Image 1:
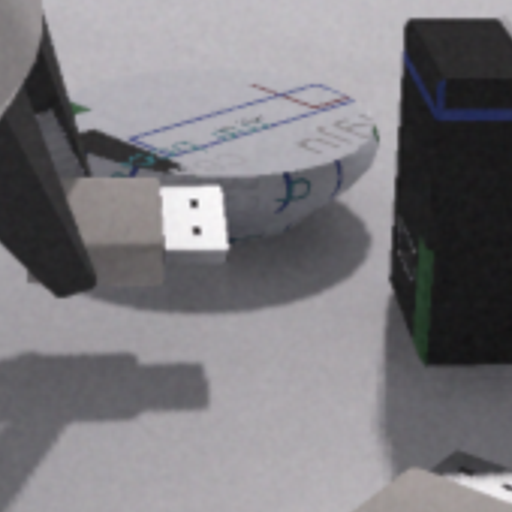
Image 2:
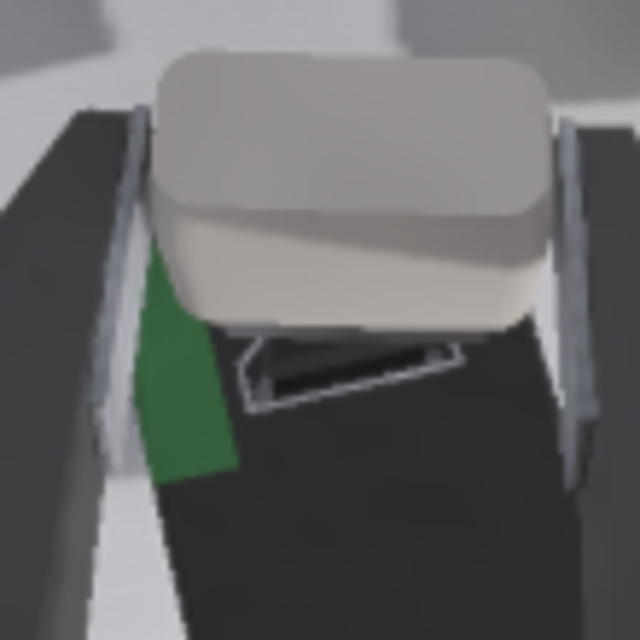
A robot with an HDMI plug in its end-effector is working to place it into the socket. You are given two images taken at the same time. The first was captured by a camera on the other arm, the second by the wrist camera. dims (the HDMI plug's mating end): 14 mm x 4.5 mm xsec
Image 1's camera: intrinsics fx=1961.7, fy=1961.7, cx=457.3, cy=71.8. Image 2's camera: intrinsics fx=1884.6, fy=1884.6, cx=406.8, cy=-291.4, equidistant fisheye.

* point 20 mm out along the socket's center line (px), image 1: [271, 252]

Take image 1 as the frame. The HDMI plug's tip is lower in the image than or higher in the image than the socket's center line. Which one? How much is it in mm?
3.5 mm higher
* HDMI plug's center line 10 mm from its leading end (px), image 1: [154, 230]
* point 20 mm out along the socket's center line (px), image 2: [341, 273]
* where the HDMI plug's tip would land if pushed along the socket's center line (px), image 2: [360, 402]

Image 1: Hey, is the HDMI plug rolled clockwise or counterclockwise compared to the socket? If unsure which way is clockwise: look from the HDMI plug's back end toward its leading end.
clockwise
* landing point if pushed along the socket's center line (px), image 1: [408, 226]
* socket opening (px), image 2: [346, 351]
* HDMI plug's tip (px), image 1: [224, 229]
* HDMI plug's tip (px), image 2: [356, 302]

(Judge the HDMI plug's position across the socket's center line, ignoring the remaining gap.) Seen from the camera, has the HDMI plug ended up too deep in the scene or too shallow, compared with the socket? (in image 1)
Too shallow

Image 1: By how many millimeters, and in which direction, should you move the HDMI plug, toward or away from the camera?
1.4 mm away from the camera
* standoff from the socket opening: 26.9 mm
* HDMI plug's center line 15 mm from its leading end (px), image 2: [354, 222]
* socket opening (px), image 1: [406, 250]
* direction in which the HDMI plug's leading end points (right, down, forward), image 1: [0.98, 0.00, 0.21]

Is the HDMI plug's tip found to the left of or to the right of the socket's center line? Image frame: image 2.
right

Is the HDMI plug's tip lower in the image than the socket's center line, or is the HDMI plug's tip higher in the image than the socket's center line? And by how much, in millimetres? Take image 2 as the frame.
3.6 mm lower

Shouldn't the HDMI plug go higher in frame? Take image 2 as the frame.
Yes
